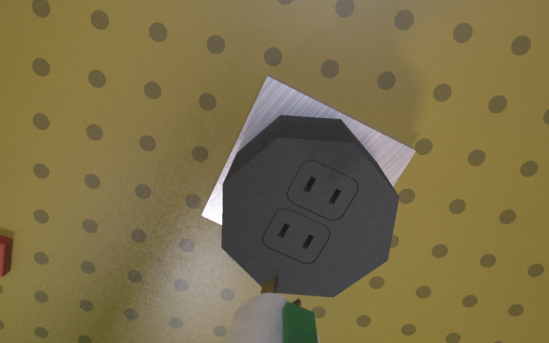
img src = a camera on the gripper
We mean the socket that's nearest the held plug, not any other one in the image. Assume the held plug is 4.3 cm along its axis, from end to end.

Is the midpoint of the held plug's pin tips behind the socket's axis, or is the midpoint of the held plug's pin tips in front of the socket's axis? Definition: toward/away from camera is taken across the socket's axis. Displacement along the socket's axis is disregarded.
In front
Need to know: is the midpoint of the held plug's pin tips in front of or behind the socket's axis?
In front
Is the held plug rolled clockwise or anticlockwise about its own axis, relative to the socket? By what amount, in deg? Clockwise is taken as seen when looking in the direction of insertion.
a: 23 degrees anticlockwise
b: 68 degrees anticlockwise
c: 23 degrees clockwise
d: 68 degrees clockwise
c
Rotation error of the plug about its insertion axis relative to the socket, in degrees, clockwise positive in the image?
+23
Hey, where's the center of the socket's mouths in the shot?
x=296, y=236
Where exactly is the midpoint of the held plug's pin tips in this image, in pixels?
x=282, y=291
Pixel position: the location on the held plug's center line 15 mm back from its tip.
x=277, y=319
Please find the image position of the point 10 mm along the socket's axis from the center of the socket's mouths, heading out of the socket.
x=296, y=247
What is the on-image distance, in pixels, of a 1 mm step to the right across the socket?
2.2
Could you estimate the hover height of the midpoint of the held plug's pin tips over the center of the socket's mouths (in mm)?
42.7 mm
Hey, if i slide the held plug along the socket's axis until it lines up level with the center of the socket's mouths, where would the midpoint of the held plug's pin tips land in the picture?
x=284, y=234
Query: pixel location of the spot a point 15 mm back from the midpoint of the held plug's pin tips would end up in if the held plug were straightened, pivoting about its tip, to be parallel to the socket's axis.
x=281, y=319
